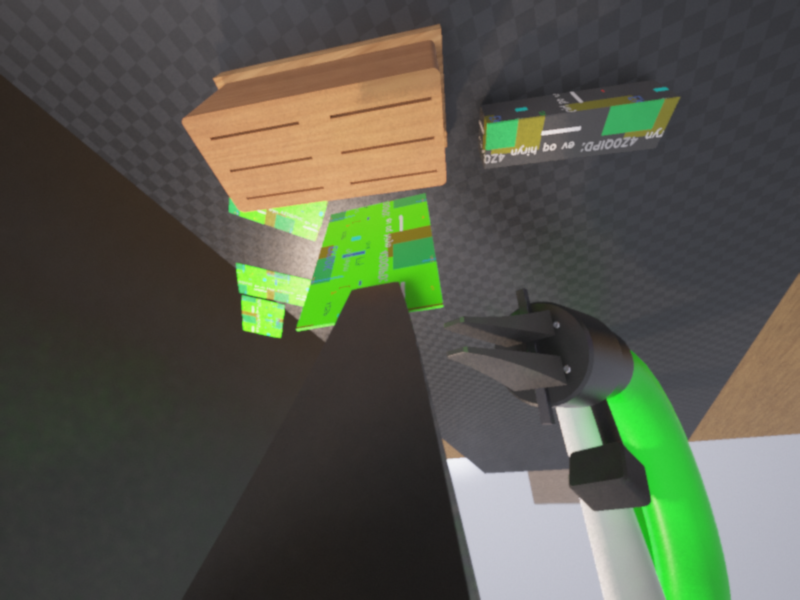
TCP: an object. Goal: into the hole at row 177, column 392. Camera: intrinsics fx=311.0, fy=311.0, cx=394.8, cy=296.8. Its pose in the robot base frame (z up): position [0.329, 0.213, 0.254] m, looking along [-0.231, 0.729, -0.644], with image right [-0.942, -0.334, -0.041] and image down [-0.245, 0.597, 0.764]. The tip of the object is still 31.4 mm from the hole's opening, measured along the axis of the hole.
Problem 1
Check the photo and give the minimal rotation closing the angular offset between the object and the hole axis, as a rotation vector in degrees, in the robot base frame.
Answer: [-7, 0, 0]
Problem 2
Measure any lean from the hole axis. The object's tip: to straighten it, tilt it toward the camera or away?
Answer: Toward, by 7°.
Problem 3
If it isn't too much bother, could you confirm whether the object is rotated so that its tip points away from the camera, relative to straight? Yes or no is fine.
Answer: Yes
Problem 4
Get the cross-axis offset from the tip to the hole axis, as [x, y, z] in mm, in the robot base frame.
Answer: [-7.1, -1.4, 0.0]
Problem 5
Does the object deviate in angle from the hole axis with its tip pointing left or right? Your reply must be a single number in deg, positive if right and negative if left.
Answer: -2
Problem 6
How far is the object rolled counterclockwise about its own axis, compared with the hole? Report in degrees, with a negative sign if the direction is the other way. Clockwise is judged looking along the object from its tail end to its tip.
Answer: +3
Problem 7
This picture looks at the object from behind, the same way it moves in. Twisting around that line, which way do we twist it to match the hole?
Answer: Clockwise.
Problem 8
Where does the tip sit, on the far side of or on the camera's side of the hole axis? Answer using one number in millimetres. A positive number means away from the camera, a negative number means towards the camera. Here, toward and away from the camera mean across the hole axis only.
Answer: -0.1
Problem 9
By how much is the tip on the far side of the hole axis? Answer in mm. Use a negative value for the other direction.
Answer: -0.1
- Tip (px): [377, 204]
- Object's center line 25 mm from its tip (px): [375, 228]
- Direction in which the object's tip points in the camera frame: [0.00, -0.69, 0.73]
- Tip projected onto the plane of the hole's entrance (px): [381, 175]
